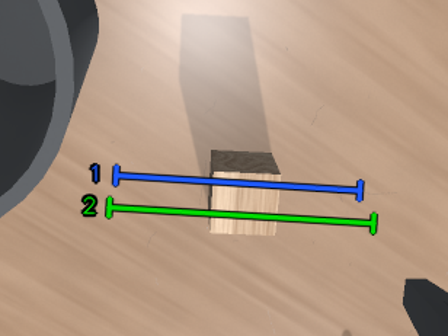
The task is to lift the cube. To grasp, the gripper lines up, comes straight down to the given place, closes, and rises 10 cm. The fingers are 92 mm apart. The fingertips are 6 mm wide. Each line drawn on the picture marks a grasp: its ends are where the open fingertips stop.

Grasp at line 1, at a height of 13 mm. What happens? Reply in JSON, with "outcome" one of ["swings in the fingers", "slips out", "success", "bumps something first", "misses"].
{"outcome": "success"}
